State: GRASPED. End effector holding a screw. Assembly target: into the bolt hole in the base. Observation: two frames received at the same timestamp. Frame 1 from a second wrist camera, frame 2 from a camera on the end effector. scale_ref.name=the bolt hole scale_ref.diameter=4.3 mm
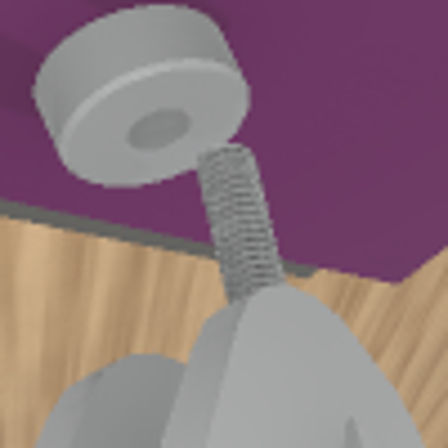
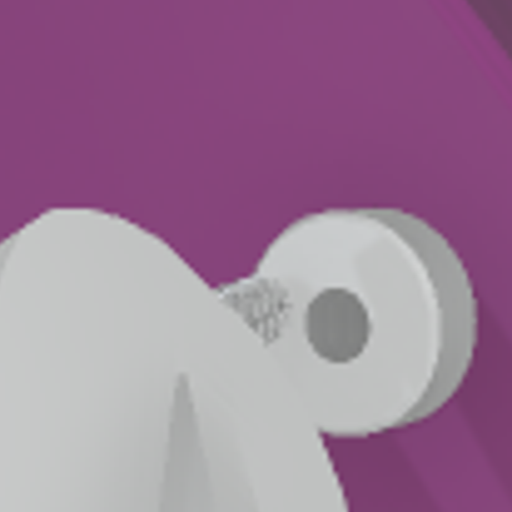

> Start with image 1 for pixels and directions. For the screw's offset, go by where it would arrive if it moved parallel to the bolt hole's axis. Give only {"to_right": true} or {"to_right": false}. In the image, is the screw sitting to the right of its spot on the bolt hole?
{"to_right": true}

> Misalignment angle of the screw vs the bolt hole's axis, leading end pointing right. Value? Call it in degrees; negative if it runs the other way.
10

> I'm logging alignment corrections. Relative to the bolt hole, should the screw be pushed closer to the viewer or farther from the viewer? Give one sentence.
It should be pushed closer to the viewer.

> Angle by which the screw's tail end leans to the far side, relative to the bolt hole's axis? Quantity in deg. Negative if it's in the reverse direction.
-5

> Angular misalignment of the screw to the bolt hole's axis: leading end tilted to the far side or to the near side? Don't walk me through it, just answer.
far side
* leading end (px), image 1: [224, 160]
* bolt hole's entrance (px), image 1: [159, 130]
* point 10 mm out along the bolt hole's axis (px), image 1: [219, 256]
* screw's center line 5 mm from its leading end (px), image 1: [240, 223]
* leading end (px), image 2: [259, 309]
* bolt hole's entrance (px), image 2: [337, 325]
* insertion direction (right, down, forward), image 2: [0.47, -0.14, 0.87]
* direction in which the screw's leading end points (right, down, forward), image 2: [0.29, -0.21, 0.94]
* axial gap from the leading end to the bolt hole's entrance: 3.0 mm
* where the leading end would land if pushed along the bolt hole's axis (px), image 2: [289, 305]
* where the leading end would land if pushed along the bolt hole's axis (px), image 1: [206, 123]
